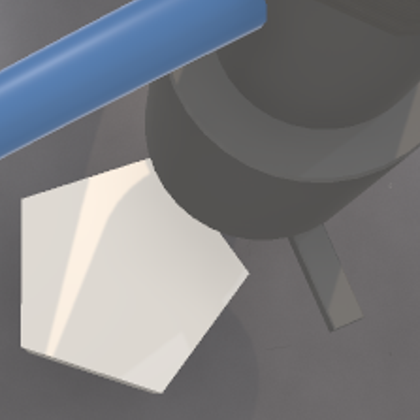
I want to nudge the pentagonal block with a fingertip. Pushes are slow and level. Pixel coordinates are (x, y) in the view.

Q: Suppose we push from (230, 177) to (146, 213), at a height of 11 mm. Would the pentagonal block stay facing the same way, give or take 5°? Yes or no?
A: No

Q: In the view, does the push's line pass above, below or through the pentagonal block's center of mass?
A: Above it
